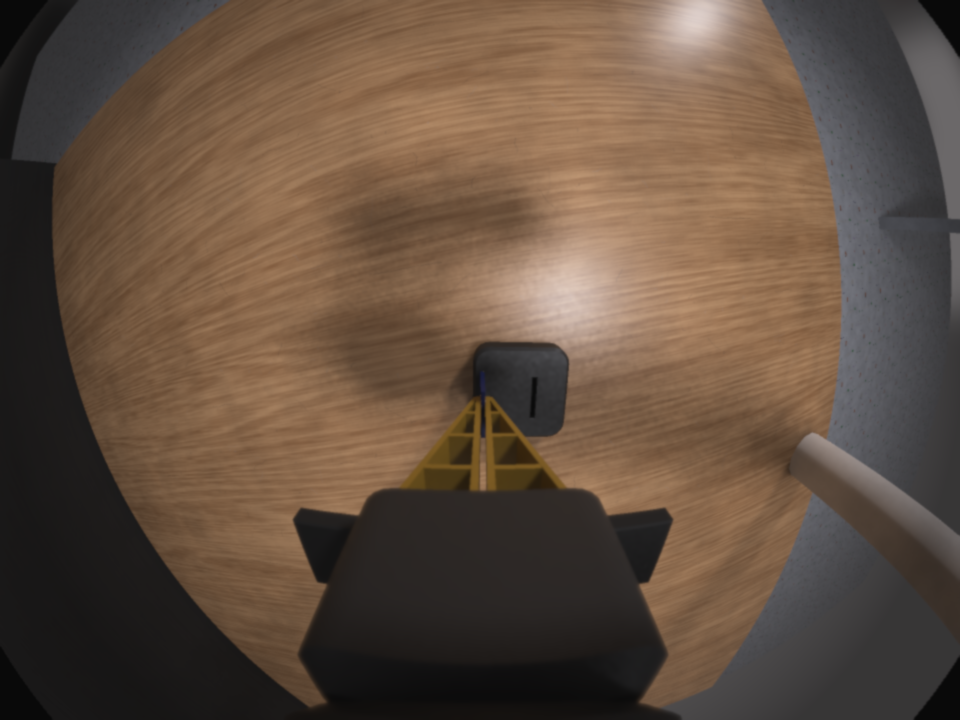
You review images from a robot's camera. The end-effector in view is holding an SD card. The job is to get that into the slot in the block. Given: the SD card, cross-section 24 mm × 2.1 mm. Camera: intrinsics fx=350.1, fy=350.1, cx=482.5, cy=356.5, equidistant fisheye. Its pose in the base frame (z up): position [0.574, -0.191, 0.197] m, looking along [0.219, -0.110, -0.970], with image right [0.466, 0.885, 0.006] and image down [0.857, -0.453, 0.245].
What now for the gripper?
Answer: Shift the SD card 27.1 mm right and 10.2 mm farther from the camera. Then push it straight in.
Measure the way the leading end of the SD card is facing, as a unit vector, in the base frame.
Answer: [0.00, -0.01, -1.00]
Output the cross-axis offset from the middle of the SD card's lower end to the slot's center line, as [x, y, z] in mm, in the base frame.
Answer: [17.0, 23.4, 0.0]
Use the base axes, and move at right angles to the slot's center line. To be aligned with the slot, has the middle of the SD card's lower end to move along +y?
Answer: yes
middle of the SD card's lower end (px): (482,392)
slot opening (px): (533,398)
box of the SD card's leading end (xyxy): [480, 371, 484, 412]
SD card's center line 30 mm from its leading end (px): (483,413)
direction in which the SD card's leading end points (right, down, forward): [-0.02, -0.24, 0.97]
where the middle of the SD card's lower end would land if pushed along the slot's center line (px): (482,391)
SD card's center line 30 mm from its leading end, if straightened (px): (482,413)
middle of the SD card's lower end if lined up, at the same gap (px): (533,398)
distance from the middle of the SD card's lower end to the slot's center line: 28.9 mm
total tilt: 0.6°
